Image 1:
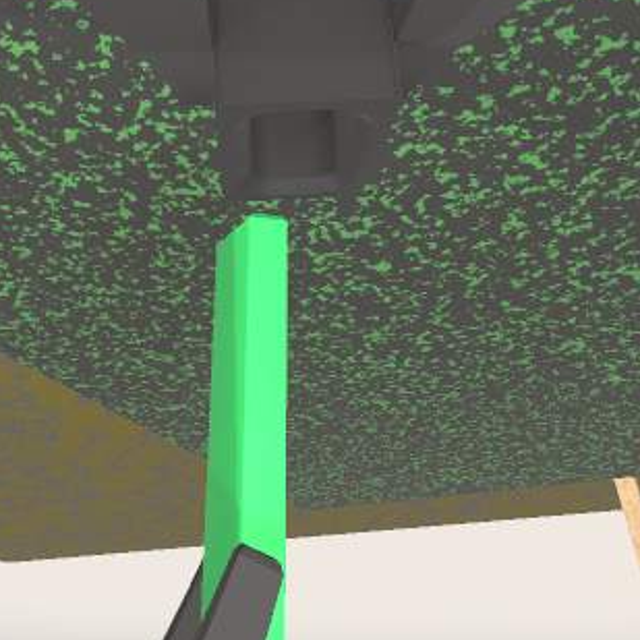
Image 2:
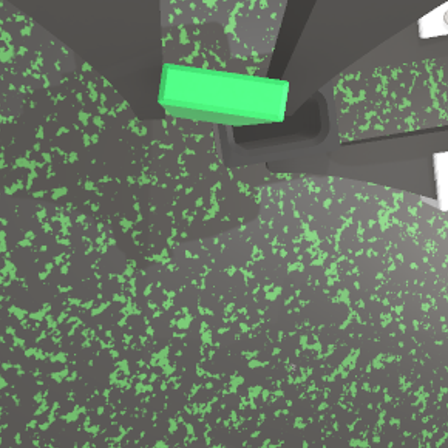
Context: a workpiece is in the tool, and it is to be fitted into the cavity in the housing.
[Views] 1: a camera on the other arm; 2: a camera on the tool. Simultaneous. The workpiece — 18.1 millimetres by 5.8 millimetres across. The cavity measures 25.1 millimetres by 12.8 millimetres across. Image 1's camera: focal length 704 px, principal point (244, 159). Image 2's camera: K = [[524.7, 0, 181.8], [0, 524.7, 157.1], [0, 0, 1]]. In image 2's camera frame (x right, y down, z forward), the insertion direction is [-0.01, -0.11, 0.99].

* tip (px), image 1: (249, 228)
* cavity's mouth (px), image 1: (299, 158)
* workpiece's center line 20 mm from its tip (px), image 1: (246, 362)
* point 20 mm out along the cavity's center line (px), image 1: (310, 312)
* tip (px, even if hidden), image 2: (206, 110)
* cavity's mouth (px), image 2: (277, 122)
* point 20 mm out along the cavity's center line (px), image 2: (293, 126)
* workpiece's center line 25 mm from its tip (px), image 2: (210, 106)
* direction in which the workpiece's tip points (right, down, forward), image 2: [0.01, -0.05, 1.00]
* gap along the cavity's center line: 3.7 mm
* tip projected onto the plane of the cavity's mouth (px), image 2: (205, 110)
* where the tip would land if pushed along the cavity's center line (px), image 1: (249, 206)

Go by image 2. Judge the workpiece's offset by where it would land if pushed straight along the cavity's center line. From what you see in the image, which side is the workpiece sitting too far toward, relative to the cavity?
The left

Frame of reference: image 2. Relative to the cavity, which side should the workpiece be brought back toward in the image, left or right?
Right

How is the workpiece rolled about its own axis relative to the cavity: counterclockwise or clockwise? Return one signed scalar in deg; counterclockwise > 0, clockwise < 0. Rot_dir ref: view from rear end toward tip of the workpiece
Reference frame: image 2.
-18

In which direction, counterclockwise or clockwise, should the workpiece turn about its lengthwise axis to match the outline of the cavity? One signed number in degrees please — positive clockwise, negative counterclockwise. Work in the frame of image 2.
-18

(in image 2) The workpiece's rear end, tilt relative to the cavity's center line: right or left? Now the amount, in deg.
left, 1 deg

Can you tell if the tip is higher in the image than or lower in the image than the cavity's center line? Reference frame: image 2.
higher

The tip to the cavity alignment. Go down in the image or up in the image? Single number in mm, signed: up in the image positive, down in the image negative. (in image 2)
-3.4

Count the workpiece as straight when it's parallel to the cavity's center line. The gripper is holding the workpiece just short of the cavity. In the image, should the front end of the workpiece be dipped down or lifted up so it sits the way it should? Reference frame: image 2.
up

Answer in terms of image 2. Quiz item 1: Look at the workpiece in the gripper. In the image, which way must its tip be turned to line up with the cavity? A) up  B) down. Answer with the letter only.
A

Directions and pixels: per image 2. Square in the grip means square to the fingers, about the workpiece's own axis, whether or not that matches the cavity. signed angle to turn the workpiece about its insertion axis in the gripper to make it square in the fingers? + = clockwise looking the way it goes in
-10°

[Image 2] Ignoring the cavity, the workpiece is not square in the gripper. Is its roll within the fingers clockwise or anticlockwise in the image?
Clockwise
